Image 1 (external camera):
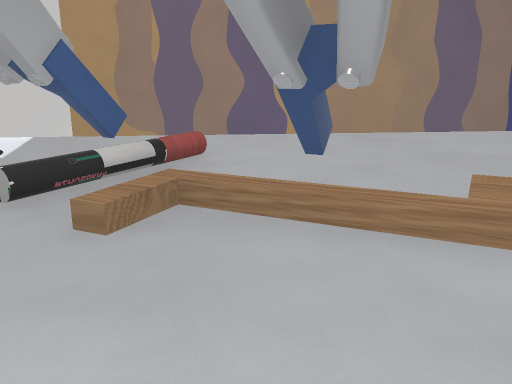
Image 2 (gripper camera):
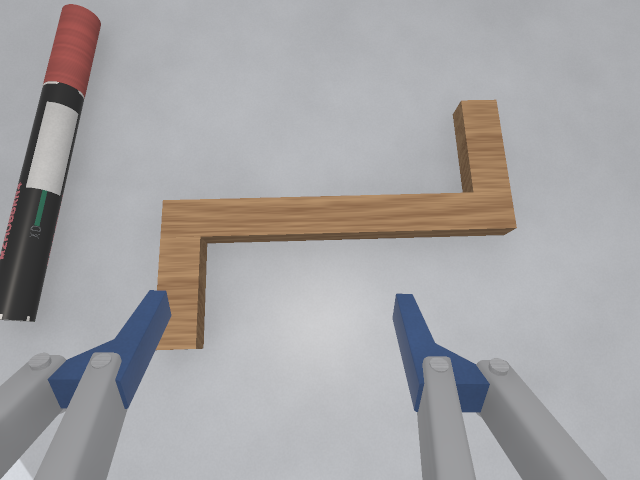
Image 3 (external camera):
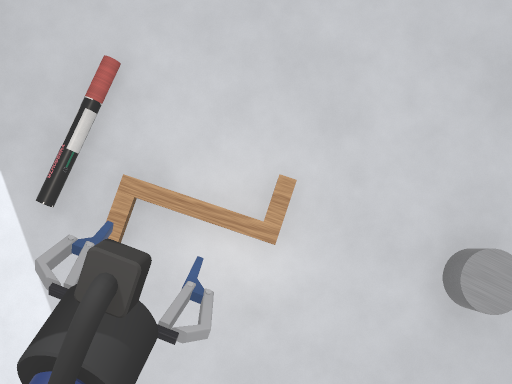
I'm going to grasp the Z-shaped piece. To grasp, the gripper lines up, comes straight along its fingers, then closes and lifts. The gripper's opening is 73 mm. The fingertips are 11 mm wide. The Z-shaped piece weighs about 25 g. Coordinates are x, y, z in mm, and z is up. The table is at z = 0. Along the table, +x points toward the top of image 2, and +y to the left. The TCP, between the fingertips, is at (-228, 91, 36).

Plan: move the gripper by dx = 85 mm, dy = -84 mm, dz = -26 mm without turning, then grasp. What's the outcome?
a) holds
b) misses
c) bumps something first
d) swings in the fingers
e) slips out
a
